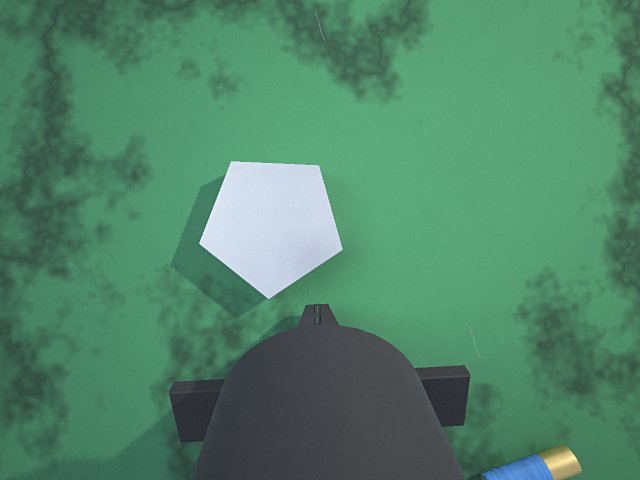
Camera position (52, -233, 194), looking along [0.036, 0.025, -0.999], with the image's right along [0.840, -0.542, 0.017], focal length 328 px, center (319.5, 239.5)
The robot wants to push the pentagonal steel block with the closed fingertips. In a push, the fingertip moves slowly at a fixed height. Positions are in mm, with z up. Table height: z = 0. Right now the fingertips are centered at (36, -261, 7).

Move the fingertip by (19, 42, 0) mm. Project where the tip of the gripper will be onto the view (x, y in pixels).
(305, 231)

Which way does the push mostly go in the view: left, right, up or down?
up

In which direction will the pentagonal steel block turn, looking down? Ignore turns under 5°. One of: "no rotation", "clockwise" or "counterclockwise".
counterclockwise

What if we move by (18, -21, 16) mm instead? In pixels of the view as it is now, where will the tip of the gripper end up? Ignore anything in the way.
(368, 330)

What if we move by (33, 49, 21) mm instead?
(319, 200)

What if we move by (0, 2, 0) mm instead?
(315, 307)
